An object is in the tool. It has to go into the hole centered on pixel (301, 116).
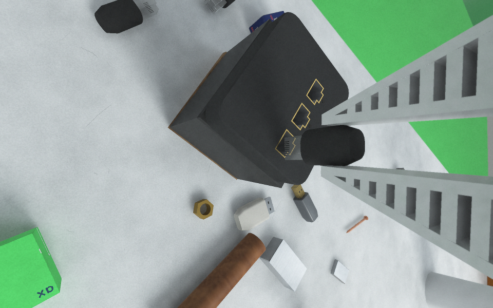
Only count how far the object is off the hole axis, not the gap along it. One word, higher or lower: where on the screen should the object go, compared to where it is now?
higher

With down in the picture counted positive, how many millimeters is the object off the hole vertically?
16.9 mm

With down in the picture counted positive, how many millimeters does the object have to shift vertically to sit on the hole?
-16.9 mm

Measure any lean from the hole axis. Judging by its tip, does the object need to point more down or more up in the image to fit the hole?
up

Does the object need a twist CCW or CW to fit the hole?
It needs a 36° twist CW.

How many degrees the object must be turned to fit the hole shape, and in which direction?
36° clockwise

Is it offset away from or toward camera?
Toward

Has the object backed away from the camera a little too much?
No

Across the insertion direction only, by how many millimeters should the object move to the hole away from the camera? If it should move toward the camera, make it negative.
+14.6 mm
